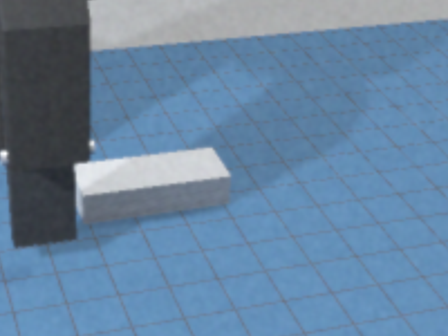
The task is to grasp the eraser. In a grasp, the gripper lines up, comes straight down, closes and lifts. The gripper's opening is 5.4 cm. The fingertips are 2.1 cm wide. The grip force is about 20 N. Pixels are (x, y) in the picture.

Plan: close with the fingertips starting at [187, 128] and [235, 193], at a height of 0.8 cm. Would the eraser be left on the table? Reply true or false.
false
